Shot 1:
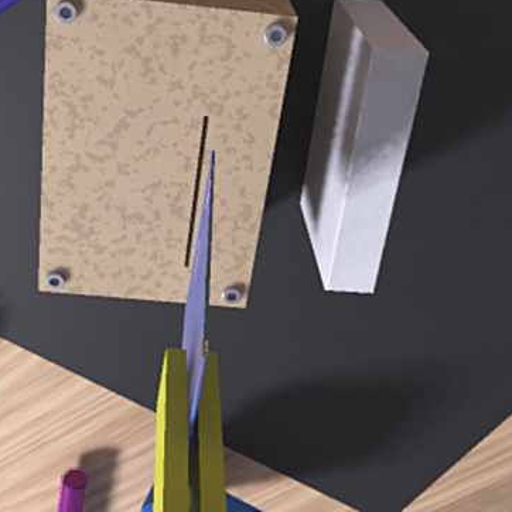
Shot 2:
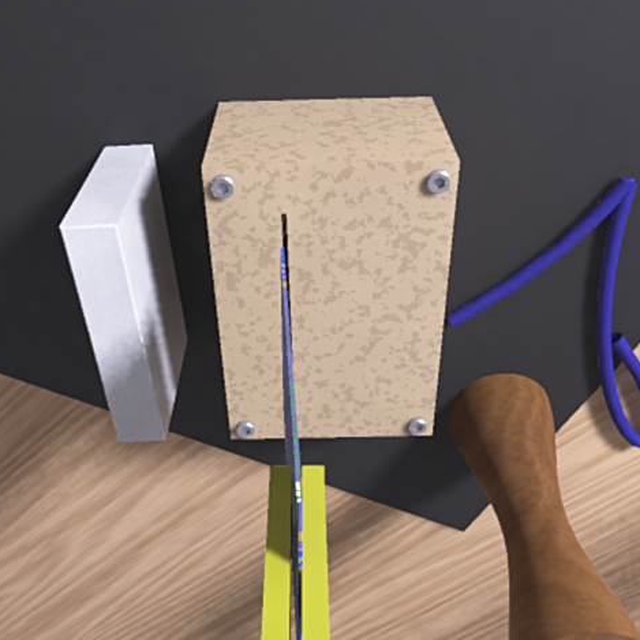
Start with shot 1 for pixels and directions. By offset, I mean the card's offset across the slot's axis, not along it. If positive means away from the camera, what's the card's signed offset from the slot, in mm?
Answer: +1.1 mm
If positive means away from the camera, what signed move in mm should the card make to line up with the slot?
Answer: -1.1 mm
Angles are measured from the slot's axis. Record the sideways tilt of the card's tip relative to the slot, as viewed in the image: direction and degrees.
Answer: Right, 3°
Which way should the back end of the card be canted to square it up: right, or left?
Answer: It should be canted right.
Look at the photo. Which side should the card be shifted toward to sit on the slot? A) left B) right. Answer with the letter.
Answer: A
